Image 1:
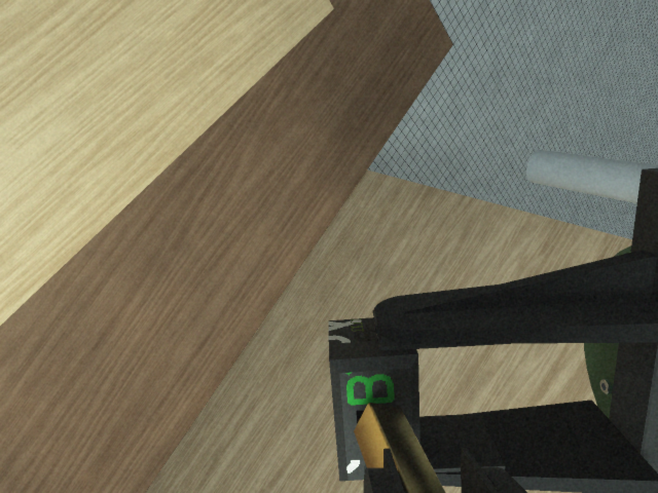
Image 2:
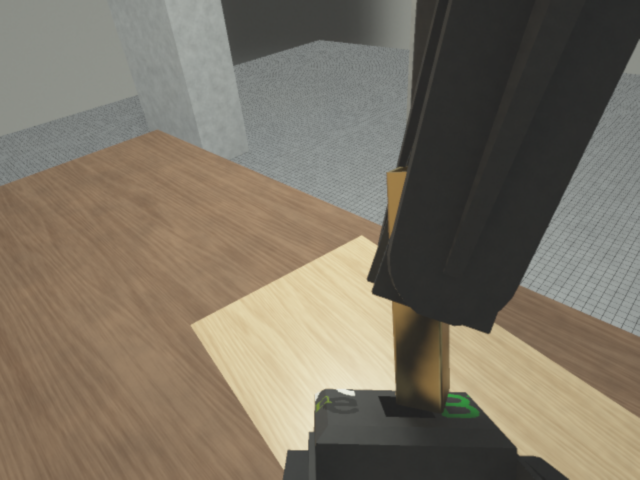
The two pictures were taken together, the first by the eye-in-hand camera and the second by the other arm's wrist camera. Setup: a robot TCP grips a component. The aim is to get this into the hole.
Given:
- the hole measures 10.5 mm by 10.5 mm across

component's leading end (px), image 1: x=377, y=420
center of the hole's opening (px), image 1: x=377, y=426
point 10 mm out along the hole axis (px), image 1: x=382, y=454
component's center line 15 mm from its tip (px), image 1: x=399, y=470
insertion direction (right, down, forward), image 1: [0.00, -0.28, 0.96]
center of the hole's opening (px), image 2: x=405, y=406
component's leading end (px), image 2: x=423, y=395
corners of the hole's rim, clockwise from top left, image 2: x=377, y=395, x=422, y=397, x=436, y=418, x=385, y=416
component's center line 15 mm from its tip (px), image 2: x=421, y=333
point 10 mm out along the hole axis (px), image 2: x=407, y=361
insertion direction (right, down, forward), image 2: [-0.03, 1.00, 0.03]
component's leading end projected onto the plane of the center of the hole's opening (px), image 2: x=423, y=406
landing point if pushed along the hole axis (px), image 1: x=376, y=413
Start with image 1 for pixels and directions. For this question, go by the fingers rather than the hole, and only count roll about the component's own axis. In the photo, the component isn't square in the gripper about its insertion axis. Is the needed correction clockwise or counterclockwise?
Counterclockwise
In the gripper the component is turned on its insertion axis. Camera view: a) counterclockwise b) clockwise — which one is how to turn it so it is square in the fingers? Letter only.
a
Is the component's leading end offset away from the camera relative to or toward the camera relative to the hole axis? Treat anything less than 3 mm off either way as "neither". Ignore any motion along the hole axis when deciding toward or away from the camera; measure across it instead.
toward
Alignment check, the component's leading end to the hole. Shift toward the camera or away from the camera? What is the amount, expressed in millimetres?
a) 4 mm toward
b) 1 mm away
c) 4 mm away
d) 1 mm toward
c
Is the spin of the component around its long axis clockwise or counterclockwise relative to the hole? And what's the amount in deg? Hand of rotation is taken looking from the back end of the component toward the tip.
clockwise, 26.7°
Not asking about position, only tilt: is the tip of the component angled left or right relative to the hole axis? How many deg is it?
left, 11.3°
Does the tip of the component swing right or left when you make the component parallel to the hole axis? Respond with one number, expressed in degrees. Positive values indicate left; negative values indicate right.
-11.3
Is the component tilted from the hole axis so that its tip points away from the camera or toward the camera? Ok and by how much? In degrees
toward, 7.9°
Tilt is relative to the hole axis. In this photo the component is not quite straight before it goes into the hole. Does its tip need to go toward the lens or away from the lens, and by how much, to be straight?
Away from the lens, 7.9°
